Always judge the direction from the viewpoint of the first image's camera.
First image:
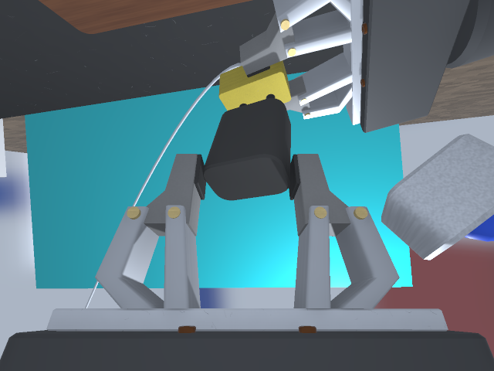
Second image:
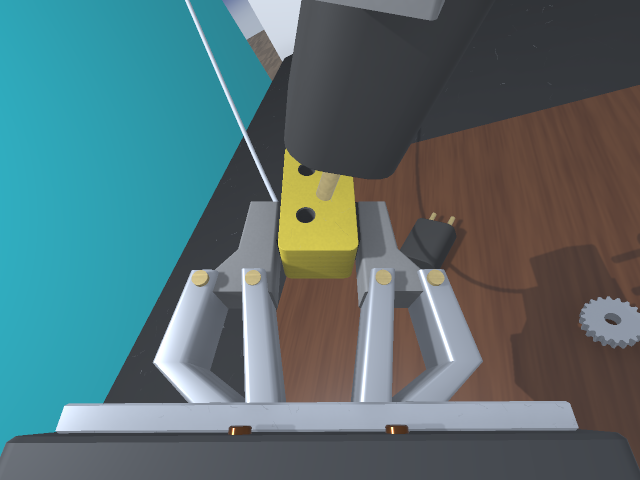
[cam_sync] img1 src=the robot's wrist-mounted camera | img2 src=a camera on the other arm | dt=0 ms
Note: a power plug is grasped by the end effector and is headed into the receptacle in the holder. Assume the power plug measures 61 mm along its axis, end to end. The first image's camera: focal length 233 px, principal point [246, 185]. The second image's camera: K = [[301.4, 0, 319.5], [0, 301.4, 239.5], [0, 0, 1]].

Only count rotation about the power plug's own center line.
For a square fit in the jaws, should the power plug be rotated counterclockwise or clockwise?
Clockwise
